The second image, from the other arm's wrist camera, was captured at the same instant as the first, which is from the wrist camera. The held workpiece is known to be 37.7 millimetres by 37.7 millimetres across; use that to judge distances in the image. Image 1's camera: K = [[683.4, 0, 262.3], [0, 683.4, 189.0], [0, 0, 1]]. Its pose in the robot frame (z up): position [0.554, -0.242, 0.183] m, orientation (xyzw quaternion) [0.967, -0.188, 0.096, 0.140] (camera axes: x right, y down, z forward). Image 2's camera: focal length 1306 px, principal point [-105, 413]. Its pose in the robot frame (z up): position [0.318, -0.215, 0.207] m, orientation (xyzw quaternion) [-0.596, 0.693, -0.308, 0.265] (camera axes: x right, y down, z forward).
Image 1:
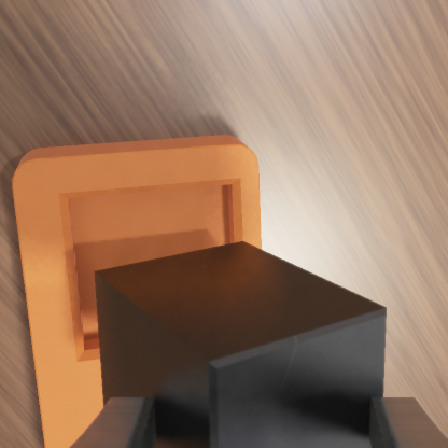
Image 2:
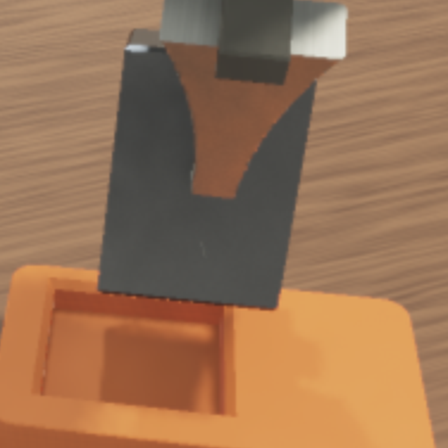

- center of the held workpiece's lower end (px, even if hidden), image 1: [174, 329]
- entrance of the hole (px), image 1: [158, 270]
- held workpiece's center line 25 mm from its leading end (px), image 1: [228, 372]
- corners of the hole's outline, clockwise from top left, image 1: [67, 200], [233, 186], [239, 332], [84, 353]
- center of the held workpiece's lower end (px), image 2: [184, 279]
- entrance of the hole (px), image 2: [136, 342]
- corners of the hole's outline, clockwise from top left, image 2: [55, 282], [224, 299], [227, 410], [40, 389]
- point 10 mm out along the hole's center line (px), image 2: [141, 308]
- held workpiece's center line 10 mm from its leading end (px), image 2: [191, 236]
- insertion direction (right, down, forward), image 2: [0.00, 0.74, 0.67]
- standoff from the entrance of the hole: 18.2 mm
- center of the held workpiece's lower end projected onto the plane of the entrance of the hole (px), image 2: [173, 342]
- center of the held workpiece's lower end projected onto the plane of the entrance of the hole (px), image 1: [166, 300]
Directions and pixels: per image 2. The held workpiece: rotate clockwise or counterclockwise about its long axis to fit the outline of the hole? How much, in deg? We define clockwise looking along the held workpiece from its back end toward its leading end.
1.7° counterclockwise
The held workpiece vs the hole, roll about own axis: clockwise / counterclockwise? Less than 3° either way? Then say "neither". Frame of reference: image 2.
neither
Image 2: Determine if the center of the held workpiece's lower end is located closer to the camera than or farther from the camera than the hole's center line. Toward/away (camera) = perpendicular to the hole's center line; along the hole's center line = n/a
farther
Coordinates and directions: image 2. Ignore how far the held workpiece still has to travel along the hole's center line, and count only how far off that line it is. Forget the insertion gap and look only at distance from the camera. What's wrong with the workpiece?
Too far from the camera.
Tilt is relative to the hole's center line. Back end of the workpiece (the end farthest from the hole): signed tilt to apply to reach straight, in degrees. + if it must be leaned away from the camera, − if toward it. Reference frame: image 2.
-19.8°
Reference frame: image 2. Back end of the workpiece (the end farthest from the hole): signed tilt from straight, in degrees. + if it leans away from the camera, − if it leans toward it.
19.8°
